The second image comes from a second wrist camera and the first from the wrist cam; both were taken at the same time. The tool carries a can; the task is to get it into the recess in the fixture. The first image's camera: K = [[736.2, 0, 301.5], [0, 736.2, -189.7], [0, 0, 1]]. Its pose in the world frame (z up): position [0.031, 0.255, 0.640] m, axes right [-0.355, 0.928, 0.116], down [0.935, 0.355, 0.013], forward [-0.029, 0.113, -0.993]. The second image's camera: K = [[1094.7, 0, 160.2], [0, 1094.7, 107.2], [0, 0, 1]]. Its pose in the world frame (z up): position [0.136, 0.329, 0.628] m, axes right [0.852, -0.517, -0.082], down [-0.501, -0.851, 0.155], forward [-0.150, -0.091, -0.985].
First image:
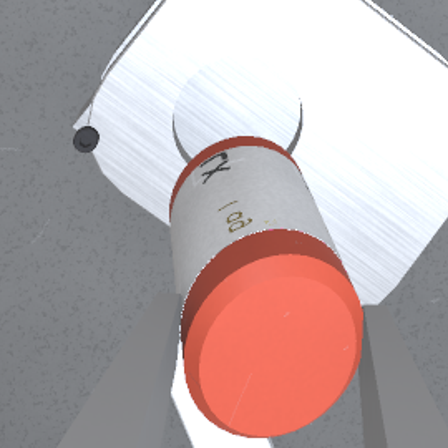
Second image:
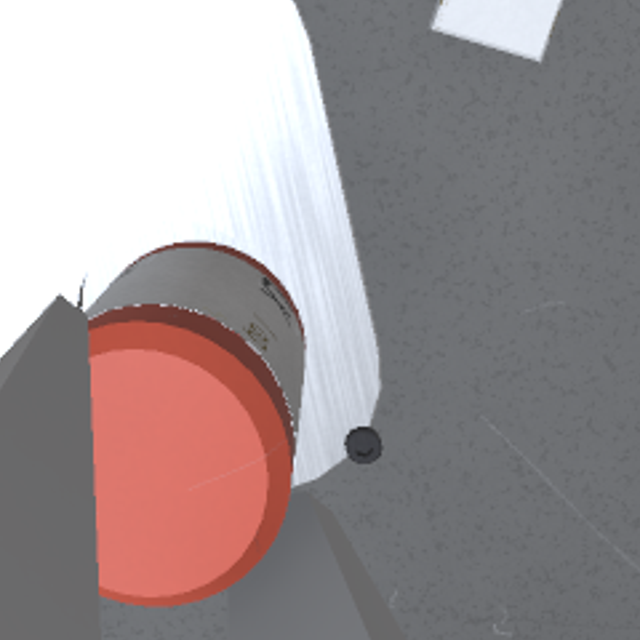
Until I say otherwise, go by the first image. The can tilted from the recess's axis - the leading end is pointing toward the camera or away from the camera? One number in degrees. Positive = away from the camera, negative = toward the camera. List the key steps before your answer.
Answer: Leading end at [237, 198]
30 mm back along its center line: [264, 299]
If it were straight, that would be at [242, 299]
The difference has a component of 3.5 px away from the camera
At about 6.17 px/mm, that's 3.5 / 6.17 = 0.6 mm
Its tail end leans asin(0.6 / 30) = 1° that way, so its leading end points toward the camera
=> -1
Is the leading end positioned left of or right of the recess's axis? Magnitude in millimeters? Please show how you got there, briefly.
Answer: Leading end at [237, 198], recess at [238, 120]
Gap along the axis ≈ 21.6 mm
Pushed straight in, it lands at [234, 148]
Its miss has a component of 5.5 px left
Scale that way ≈ 4.4 px/mm
Offset = 5.5 / 4.4 = 1.2 mm
=> Left, 1.2 mm
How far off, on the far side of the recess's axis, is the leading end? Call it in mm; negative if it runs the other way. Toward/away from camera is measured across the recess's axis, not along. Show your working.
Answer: The first image: leading end at [237, 198], recess at [238, 120]
The second image: leading end at [200, 342], recess at [176, 317]
Let g be the gap along the axis, d the offset away from the first image's camera, and s the offset to the right in the first image
s ≈ -1.2 mm
In the first image it looks 14.4 mm out along the axis: 0.4 g + 0.92 d + 0.01 s = 14.4
In the second image it looks 2.5 mm out along the axis: 0.34 g - 0.86 d - 0.38 s = 2.5
Solving: g = 21.7 mm, d = 6.2 mm
=> 6.2
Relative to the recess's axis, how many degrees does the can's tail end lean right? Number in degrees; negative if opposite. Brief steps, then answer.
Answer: Leading end at [237, 198]
30 mm back along its center line: [264, 299]
If it were straight, that would be at [242, 299]
The difference has a component of 21.7 px right
At about 6.31 px/mm, that's 21.7 / 6.31 = 3.4 mm
Its tail end leans asin(3.4 / 30) = 7° that way, so its leading end points left
=> 7
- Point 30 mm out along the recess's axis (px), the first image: [243, 188]
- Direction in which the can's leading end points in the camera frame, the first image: [-0.23, -0.02, 0.97]
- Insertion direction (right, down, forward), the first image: [-0.12, -0.01, 0.99]
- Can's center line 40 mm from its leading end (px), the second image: [144, 464]
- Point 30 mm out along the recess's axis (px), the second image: [159, 401]
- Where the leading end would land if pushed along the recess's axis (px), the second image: [207, 288]
